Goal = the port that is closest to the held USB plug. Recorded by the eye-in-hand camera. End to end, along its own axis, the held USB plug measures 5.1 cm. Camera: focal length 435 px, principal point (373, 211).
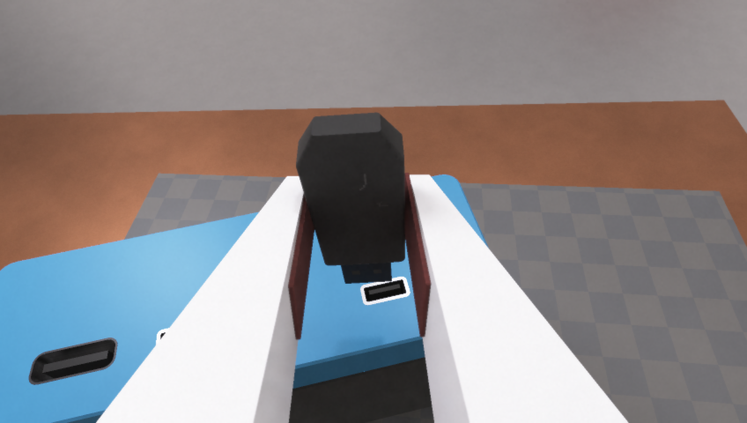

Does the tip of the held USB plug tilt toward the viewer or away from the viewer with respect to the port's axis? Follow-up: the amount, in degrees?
0°
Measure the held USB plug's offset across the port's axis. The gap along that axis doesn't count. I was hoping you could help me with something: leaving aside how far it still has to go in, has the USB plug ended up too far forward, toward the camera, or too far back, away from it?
forward
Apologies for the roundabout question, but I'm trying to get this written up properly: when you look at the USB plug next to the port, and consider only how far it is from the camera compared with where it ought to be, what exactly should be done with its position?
Move it farther from the camera
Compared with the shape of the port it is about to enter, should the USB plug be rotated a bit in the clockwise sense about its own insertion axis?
No
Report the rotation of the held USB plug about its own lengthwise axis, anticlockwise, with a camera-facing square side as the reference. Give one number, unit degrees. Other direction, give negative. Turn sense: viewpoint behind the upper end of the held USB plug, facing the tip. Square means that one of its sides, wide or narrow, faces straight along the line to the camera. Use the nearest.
-6
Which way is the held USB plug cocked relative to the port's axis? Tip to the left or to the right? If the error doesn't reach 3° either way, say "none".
none
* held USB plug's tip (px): (368, 275)
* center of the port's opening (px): (385, 290)
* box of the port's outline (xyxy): [363, 279, 407, 302]
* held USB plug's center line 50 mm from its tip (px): (346, 128)
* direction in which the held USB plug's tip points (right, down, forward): [0.06, 0.60, 0.80]
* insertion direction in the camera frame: [0.06, 0.60, 0.80]
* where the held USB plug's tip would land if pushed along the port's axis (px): (373, 308)
